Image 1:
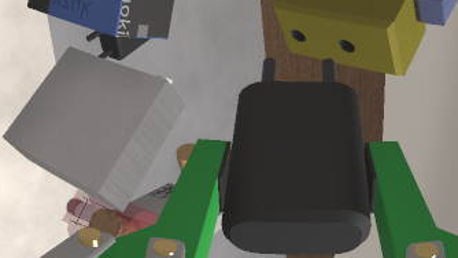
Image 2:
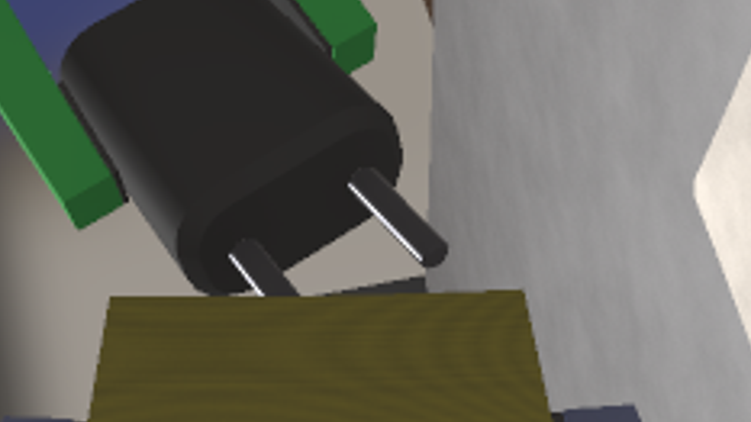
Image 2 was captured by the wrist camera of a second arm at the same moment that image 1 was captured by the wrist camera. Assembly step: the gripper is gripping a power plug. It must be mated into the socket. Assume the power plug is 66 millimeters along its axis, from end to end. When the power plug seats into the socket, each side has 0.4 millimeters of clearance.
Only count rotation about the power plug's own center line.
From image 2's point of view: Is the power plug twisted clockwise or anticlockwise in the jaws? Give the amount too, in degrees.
0°

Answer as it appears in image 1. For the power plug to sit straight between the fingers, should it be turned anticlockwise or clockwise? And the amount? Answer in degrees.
0°
